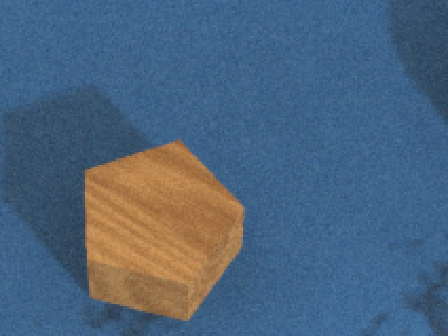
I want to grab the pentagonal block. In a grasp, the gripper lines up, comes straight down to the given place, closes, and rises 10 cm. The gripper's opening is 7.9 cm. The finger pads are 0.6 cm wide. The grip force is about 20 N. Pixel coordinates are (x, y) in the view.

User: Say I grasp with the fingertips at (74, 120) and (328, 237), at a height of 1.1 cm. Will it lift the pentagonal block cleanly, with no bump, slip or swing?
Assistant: No.
